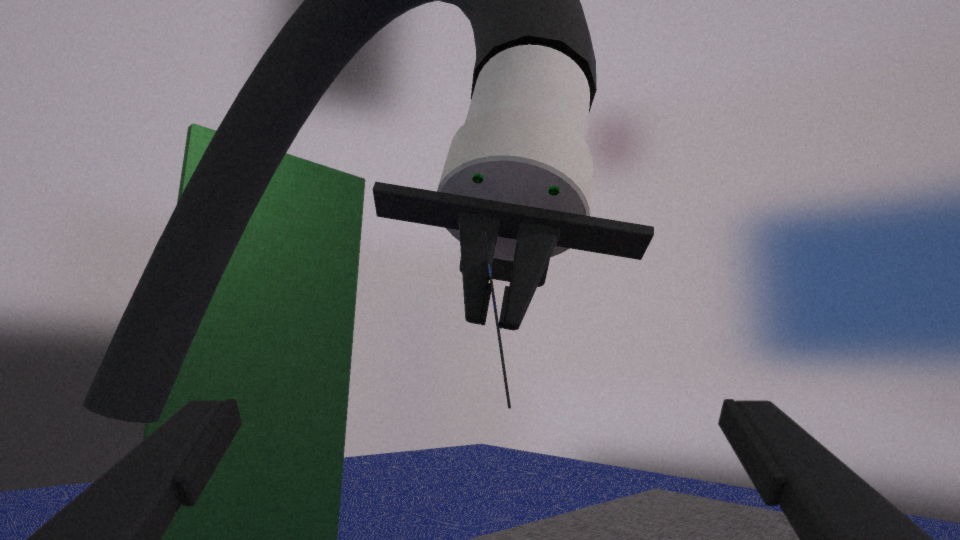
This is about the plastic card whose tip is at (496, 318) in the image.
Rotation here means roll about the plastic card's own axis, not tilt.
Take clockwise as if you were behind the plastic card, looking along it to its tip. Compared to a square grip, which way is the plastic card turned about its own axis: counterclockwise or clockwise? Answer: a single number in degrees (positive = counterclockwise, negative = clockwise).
-18
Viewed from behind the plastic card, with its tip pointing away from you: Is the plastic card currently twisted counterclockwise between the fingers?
no
